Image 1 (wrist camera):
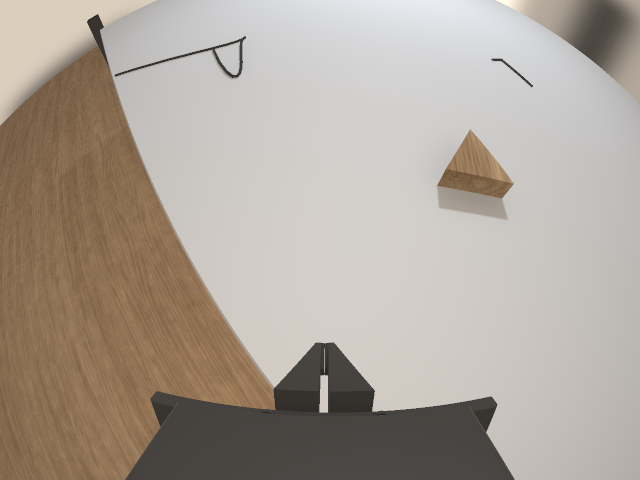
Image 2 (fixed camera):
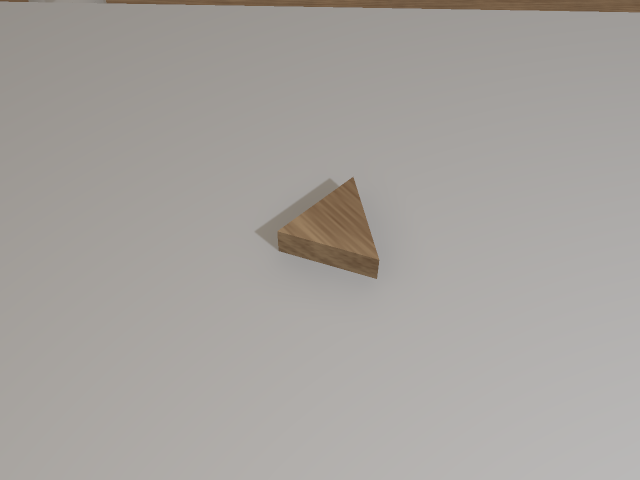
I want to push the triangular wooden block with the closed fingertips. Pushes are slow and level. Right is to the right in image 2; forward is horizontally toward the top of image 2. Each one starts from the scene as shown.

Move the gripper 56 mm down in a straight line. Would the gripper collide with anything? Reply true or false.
true

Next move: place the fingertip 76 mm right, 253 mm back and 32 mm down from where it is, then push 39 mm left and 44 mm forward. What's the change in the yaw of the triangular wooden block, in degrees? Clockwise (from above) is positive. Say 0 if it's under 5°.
0

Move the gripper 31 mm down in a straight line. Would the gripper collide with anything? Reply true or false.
false

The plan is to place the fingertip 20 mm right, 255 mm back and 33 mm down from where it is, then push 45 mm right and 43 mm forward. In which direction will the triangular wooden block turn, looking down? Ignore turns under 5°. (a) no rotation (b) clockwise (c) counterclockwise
c

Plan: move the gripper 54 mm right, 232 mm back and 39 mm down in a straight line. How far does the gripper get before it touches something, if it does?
About 169 mm

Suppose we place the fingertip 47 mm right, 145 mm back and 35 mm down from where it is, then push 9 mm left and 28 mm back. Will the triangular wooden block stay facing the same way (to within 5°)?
Yes.
